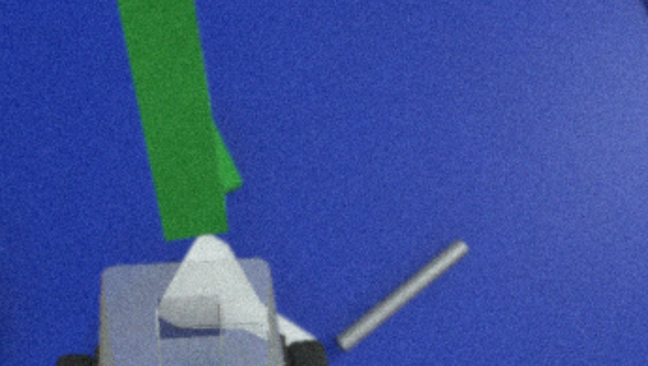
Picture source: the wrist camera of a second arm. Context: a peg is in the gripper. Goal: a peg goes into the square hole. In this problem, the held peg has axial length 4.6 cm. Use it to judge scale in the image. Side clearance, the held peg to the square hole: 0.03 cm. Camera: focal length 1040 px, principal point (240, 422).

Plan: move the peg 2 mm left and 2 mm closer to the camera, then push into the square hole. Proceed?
Not yet. Swing the peg's back end 6° right and 6° closer to the camera, pivoting on its tip. Then make that move, and guide it straight in.

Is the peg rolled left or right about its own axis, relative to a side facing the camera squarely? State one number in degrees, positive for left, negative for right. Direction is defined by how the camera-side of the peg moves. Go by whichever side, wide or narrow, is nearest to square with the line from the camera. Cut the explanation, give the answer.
3

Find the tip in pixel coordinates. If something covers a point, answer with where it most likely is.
(195, 220)

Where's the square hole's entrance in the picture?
(188, 314)

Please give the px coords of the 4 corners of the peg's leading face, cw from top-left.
(164, 210), (225, 201), (228, 232), (165, 241)

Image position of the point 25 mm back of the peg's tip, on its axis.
(158, 6)

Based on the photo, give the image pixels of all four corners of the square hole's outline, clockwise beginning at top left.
(155, 295), (218, 292), (222, 333), (157, 337)

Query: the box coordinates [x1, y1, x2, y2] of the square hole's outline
[155, 292, 222, 337]

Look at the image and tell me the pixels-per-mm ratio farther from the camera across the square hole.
5.2

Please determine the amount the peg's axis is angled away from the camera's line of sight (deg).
61°

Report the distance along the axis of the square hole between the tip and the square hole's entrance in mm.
13 mm

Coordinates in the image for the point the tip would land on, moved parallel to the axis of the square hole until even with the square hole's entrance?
(200, 303)
